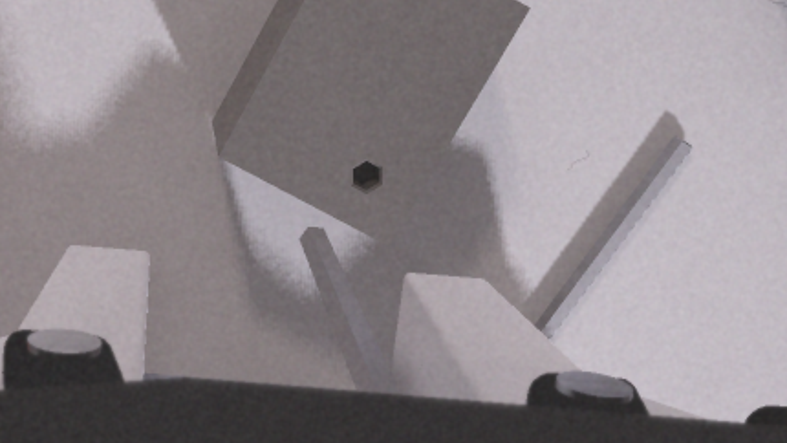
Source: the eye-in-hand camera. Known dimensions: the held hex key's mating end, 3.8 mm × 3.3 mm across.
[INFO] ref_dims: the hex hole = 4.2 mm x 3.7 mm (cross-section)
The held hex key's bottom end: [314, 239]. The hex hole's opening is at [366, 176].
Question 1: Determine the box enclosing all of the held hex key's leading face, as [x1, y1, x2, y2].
[299, 226, 328, 252]
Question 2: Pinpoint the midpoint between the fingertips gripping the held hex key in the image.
[264, 379]
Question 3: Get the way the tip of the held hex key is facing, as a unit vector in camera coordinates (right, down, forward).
[0.02, -0.28, 0.96]
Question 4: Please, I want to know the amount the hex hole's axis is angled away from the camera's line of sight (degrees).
14 degrees
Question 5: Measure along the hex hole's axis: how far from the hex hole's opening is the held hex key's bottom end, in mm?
Can't tell exactly from nearly end-on: about 9 to 29 mm. A side view would help.
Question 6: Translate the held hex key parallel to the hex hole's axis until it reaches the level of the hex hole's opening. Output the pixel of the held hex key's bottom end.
[296, 198]
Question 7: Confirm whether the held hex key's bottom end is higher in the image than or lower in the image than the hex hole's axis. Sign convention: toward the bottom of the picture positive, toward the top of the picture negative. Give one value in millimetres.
3
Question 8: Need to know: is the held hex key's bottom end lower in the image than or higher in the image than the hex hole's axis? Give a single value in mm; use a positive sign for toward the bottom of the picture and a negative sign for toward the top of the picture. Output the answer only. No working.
3
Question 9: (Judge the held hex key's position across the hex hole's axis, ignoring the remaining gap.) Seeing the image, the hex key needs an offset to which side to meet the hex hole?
The right
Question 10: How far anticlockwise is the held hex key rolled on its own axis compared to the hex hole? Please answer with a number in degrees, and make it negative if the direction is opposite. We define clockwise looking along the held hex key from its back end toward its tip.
23
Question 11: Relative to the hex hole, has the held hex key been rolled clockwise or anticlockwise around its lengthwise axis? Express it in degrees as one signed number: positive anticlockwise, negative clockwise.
23
